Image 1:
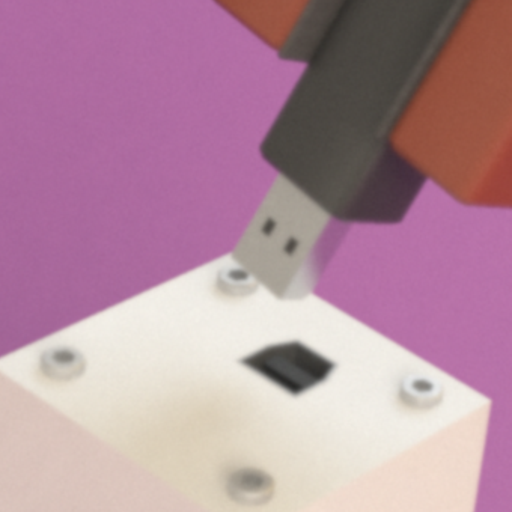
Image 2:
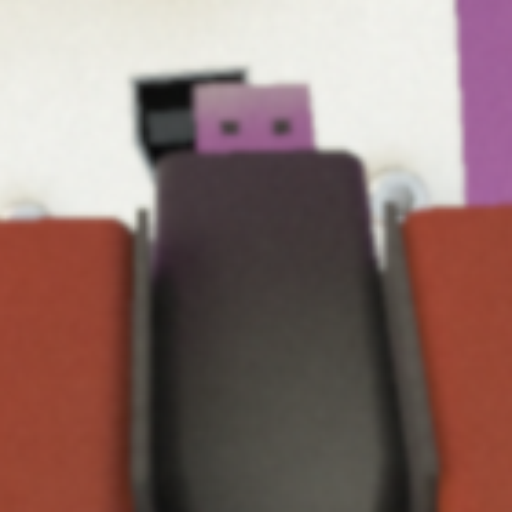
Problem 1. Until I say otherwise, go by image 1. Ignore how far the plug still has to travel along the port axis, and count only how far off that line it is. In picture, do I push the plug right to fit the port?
Yes
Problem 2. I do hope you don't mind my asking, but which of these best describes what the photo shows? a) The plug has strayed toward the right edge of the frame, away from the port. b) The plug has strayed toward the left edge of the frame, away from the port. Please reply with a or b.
b
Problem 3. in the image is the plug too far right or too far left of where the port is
too far left
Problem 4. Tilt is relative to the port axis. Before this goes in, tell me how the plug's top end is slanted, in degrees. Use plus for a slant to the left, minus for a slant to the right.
-24°
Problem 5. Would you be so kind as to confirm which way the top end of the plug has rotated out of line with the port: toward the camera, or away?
Away
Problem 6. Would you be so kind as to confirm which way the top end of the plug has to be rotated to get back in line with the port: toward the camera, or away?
Toward
